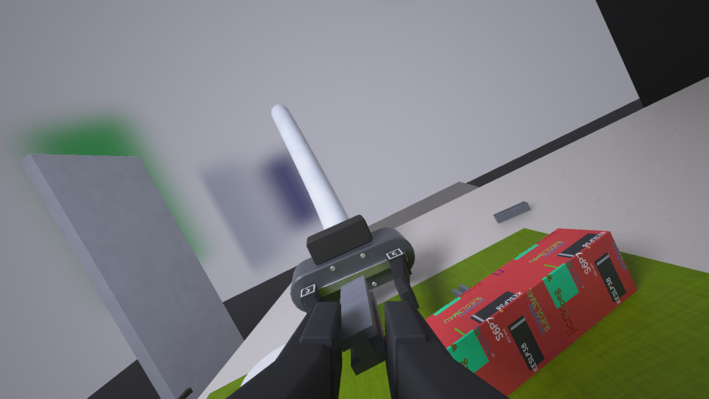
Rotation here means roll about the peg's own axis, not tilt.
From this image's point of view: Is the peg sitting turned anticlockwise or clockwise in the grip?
Anticlockwise

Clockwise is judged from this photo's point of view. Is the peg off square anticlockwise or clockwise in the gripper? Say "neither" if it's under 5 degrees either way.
Anticlockwise
